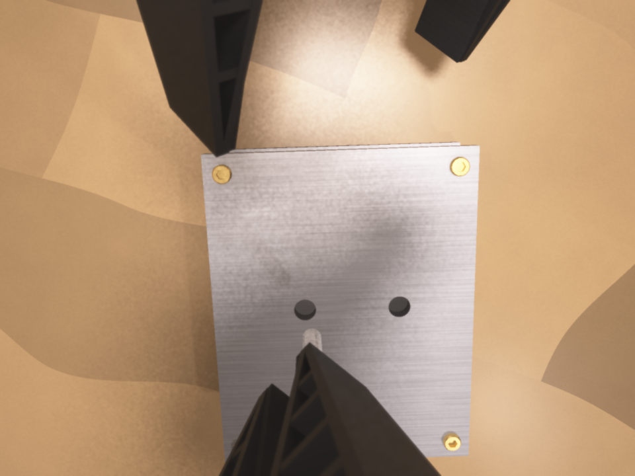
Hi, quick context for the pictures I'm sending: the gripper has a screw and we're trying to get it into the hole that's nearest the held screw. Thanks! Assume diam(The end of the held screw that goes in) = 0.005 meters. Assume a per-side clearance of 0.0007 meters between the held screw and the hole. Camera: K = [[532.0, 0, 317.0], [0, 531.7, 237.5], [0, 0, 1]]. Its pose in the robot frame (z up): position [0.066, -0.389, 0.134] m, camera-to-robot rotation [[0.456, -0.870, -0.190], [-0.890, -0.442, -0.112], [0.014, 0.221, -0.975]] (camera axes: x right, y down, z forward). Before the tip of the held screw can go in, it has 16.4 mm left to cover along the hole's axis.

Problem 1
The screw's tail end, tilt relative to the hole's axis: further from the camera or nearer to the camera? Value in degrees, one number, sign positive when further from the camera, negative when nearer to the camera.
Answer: 0
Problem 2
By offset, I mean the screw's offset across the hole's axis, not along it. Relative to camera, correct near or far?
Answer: Near
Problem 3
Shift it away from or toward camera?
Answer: Toward
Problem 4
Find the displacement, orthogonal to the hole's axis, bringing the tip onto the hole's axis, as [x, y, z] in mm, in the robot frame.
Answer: [0.4, 2.4, 0.0]
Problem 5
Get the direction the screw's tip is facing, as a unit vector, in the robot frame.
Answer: [0.00, 0.00, -1.00]
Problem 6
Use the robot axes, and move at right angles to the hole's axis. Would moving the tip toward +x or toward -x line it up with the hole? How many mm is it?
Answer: 0.4 mm +x
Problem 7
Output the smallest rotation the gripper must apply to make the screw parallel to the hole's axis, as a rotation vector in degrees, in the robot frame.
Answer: [0, 0, 0]
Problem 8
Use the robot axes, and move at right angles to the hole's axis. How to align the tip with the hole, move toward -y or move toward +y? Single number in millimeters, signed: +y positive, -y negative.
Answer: 2.4
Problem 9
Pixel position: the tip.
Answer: [311, 336]
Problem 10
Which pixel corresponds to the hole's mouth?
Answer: [305, 310]
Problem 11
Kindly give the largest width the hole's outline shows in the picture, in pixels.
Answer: 22
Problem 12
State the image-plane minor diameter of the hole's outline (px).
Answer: 21
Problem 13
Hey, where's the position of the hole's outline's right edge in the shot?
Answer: [316, 310]
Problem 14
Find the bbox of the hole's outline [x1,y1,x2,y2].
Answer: [294, 299, 316, 320]
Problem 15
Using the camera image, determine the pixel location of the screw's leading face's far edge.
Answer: [311, 345]
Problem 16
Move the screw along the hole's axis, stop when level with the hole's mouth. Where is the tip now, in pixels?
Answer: [311, 314]
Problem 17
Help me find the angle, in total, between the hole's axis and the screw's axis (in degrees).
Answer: 0
